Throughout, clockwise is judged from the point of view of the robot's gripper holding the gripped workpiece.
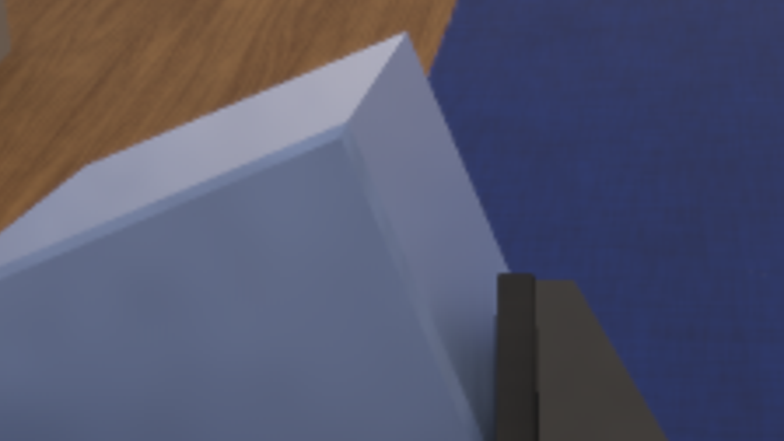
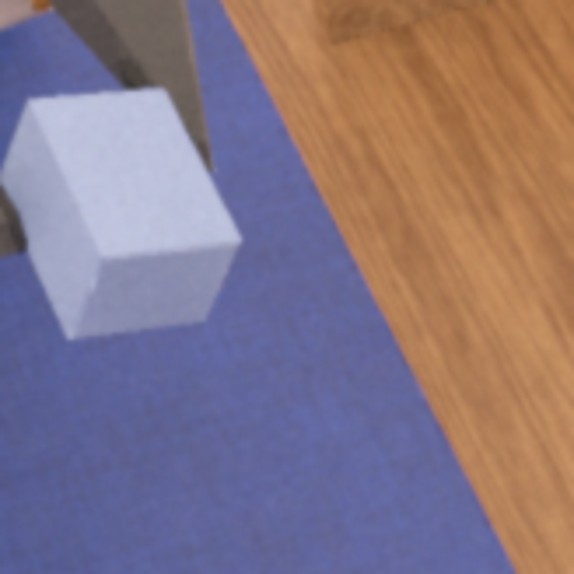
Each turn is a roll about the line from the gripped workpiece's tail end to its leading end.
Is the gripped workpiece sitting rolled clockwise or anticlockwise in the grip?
anticlockwise
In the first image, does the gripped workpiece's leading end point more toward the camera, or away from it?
away
